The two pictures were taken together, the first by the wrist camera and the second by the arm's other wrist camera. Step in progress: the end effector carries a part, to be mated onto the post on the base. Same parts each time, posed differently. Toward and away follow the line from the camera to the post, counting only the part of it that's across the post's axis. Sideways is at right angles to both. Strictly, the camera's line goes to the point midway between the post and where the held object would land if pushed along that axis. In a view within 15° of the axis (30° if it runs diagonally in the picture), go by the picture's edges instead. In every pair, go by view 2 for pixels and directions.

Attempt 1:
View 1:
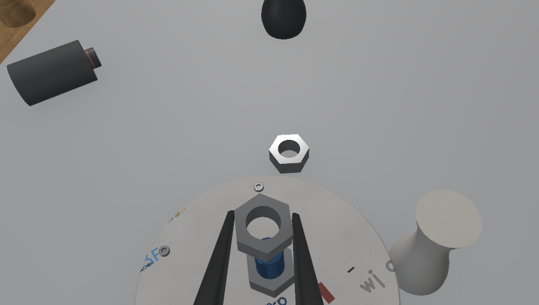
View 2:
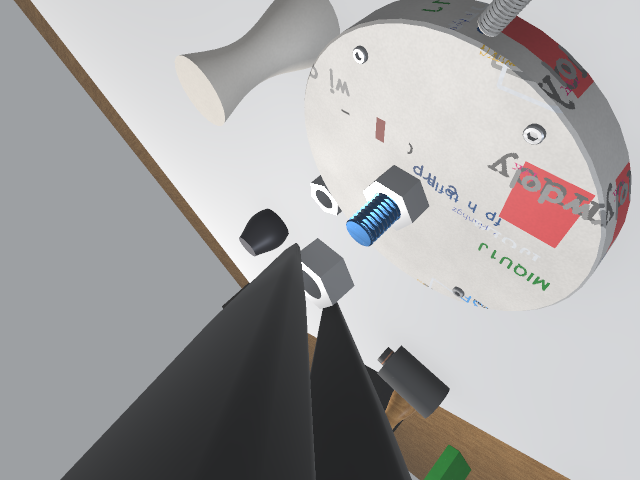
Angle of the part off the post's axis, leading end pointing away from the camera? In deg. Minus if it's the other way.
5
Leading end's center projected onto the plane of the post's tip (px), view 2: [358, 237]
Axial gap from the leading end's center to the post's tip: 14.6 mm

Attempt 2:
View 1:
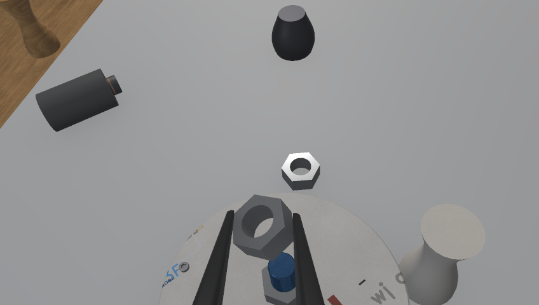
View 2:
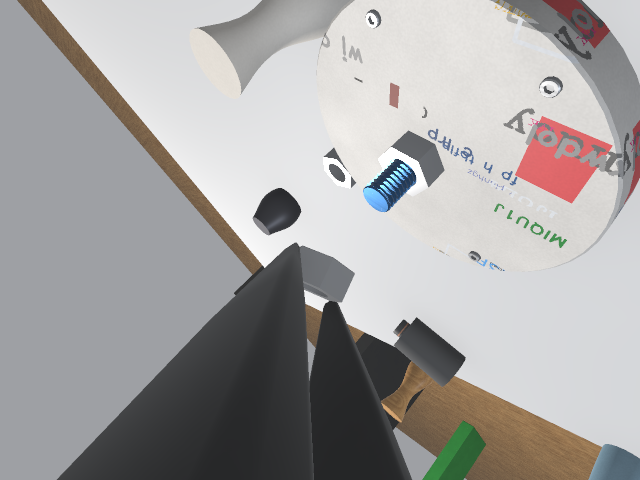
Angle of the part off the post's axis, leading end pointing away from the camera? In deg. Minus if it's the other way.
-5
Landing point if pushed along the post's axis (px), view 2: [378, 205]
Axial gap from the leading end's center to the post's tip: 28.3 mm
